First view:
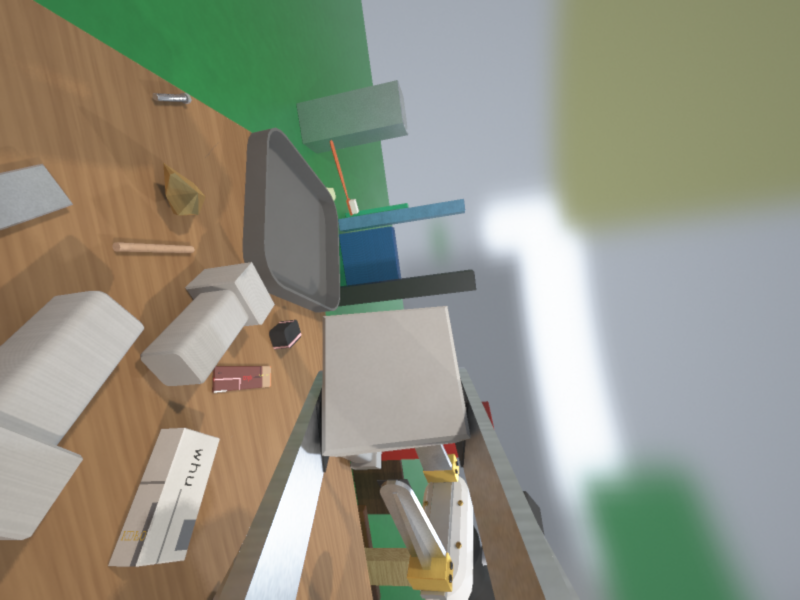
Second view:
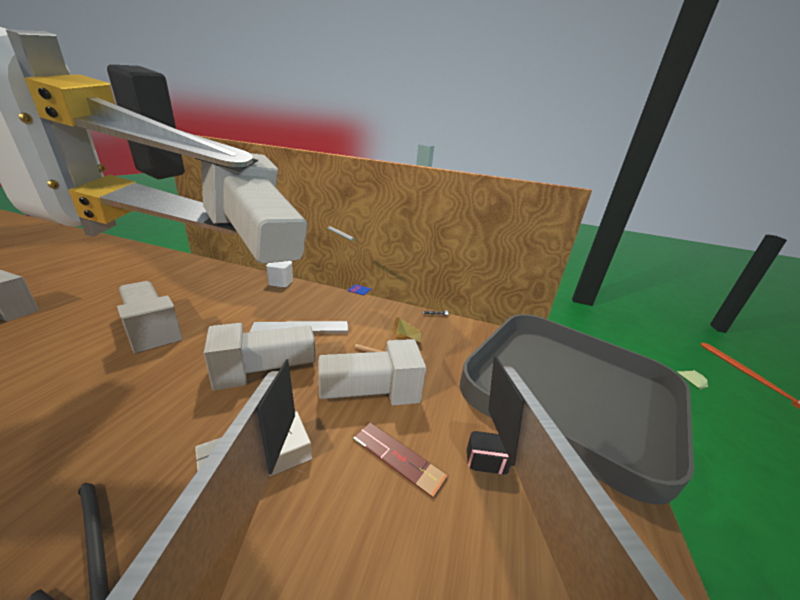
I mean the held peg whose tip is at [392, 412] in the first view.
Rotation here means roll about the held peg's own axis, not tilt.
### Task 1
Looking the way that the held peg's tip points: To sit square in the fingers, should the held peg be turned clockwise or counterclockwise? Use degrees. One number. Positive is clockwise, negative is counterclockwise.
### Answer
4.4
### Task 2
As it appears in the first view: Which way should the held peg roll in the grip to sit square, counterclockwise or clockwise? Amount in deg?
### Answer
clockwise, 4.4°
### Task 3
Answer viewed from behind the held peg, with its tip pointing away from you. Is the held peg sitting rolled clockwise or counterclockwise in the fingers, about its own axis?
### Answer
counterclockwise
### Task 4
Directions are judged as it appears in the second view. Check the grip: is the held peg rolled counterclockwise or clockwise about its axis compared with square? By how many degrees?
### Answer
clockwise, 4.4°
